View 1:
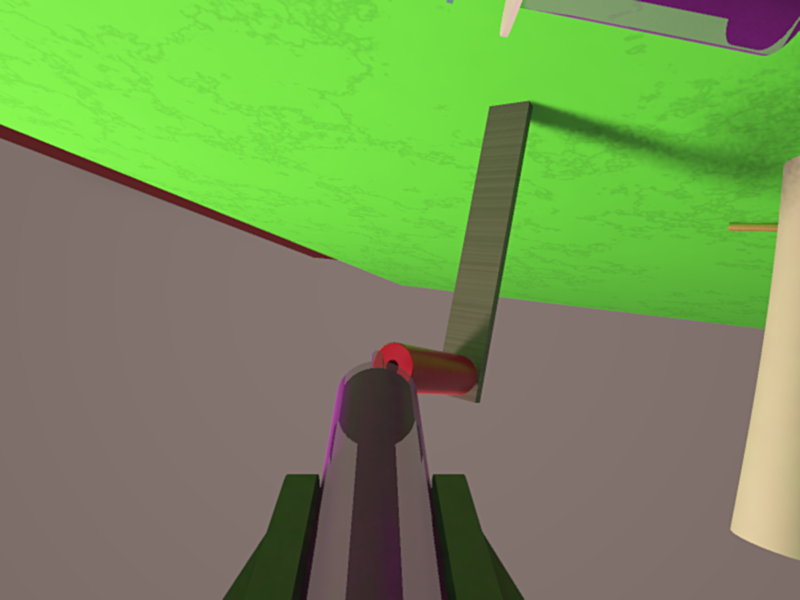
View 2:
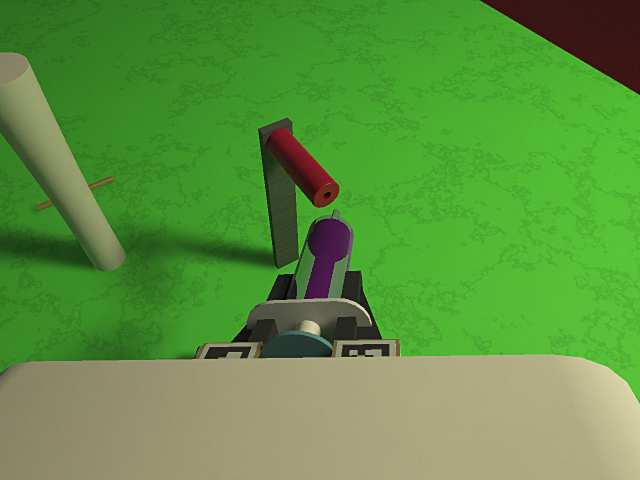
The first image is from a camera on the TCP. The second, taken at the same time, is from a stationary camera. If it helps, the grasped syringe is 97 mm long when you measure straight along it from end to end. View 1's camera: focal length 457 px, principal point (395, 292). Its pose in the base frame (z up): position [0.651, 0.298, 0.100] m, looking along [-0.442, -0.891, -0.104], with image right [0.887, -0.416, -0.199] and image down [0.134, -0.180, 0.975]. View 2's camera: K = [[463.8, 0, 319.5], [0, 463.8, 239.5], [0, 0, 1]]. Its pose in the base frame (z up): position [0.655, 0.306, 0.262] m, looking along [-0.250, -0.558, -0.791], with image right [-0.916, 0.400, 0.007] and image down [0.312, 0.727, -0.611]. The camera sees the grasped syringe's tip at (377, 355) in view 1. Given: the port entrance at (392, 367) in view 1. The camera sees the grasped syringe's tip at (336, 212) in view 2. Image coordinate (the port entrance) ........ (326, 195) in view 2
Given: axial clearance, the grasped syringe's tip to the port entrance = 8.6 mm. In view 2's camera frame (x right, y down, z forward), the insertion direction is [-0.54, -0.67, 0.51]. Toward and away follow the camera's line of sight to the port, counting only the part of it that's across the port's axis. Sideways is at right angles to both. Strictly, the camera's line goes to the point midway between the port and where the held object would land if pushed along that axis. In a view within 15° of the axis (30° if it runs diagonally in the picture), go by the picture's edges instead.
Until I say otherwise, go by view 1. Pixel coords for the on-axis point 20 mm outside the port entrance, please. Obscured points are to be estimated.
(348, 362)
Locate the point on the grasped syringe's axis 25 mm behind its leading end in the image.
(377, 404)
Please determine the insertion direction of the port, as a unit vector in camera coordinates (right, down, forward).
[0.55, 0.20, 0.81]
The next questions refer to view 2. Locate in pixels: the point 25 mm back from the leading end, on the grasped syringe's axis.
(330, 238)
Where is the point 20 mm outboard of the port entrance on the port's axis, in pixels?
(352, 224)
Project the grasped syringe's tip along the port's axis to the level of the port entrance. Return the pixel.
(326, 200)
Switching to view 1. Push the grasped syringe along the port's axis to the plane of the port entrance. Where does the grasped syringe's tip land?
(394, 358)
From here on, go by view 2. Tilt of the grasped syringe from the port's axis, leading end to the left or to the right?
Right
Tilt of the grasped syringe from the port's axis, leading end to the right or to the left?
Right
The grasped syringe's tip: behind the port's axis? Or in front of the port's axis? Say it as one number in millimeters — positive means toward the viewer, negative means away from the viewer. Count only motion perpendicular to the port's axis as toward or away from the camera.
-2.2
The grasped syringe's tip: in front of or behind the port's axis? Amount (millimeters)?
2.2 mm behind
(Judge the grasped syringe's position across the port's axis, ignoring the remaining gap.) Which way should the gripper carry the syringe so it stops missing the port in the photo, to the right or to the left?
It should carry it to the right.
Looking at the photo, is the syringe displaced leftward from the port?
Yes
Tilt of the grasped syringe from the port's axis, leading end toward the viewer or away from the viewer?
Away
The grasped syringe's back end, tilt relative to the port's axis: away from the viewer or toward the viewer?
Toward
